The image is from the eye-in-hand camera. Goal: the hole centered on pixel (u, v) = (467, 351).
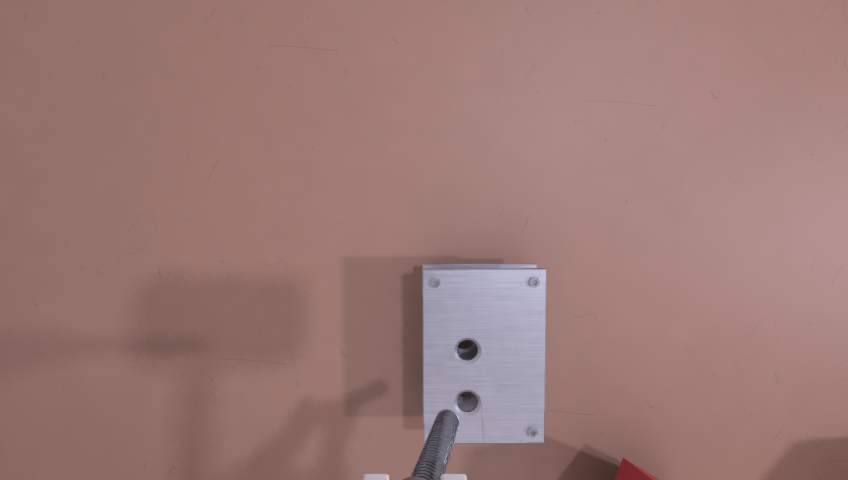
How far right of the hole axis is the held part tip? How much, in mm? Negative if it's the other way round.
-13.1
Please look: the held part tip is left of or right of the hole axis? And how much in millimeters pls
left, 13.1 mm
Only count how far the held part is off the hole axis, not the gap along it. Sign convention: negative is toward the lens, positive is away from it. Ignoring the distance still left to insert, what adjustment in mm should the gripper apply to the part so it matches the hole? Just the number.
-3.6
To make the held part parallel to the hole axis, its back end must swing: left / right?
right
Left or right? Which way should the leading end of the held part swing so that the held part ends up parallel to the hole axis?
left
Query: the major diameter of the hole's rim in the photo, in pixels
21 px
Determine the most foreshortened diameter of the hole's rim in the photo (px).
21 px
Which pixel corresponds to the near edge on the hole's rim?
(465, 340)
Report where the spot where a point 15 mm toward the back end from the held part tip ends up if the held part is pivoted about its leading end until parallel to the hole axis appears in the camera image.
(451, 445)
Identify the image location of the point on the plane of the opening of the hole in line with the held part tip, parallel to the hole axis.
(440, 366)
